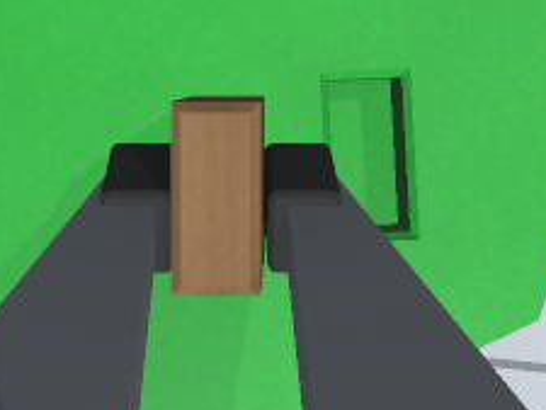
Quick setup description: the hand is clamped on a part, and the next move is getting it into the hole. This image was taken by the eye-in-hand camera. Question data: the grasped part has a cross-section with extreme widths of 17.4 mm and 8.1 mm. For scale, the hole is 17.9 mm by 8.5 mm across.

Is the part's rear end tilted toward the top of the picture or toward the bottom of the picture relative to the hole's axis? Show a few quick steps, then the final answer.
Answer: Tip at [228, 175]
30 mm back along its center line: [215, 199]
If it were straight, that would be at [226, 188]
The difference has a component of 11.6 px toward the bottom of the picture
At about 11.27 px/mm, that's 11.6 / 11.27 = 1.0 mm
Its rear end leans asin(1.0 / 30) = 2° that way, so its tip points toward the top of the picture
Answer: down
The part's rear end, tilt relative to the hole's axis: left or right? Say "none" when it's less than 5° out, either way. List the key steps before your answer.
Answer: Tip at [228, 175]
30 mm back along its center line: [215, 199]
If it were straight, that would be at [226, 188]
The difference has a component of 11.0 px left
At about 11.26 px/mm, that's 11.0 / 11.26 = 1.0 mm
Its rear end leans asin(1.0 / 30) = 2° that way, so its tip points right
Answer: none
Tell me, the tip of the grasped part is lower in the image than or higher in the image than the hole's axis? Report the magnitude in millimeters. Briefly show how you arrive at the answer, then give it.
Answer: Tip at [228, 175], hole at [369, 155]
Gap along the axis ≈ 6.7 mm
Pushed straight in, it lands at [228, 173]
Its miss has a component of 17.3 px toward the bottom of the picture
Scale that way ≈ 8.74 px/mm
Offset = 17.3 / 8.74 = 2.0 mm
Answer: 2.0 mm lower
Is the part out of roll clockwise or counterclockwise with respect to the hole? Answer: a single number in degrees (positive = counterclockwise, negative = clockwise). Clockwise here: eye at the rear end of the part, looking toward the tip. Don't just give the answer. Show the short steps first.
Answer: Across its tip, its midline runs from [200, 175] to [255, 175]
Matched to the hole, that would run from [200, 176] to [255, 173]
So it's rolled about 3° clockwise
Answer: -3
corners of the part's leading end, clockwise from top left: [200, 105], [255, 105], [255, 245], [200, 245]
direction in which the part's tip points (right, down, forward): [0.04, -0.02, 1.00]
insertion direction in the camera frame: [0.01, 0.01, 1.00]
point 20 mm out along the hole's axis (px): [388, 160]
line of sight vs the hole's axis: 6°
